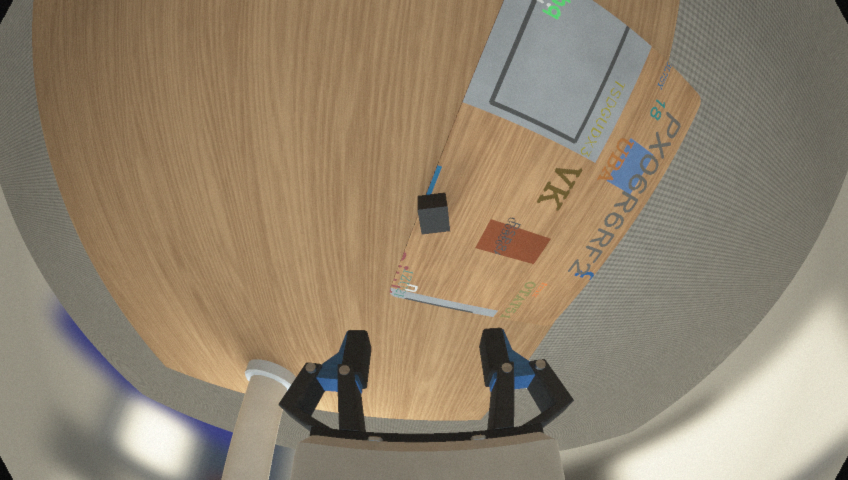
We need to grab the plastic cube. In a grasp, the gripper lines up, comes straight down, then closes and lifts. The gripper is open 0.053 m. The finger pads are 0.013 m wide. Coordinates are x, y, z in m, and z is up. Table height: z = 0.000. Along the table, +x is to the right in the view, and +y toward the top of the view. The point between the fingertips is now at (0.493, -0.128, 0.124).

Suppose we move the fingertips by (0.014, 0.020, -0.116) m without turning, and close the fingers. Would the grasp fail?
Yes

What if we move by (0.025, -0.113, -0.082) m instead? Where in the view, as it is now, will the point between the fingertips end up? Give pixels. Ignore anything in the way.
(450, 335)

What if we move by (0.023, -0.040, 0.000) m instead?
(464, 376)

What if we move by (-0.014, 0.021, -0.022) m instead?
(396, 277)
